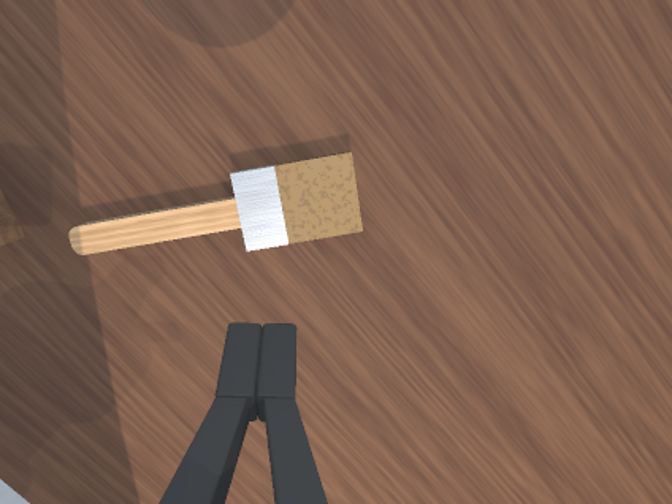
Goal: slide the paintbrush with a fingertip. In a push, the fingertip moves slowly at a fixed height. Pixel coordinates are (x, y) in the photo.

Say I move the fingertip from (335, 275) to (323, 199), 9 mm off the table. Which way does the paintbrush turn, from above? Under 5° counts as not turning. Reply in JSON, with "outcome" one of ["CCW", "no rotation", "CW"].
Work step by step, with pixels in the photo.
In the photo, it goes mostly up.
The center of mass is at (242, 211).
The push's line passes right of the center of mass.
Pushing up, right of the center of mass, turns it counterclockwise.
Answer: {"outcome": "CCW"}
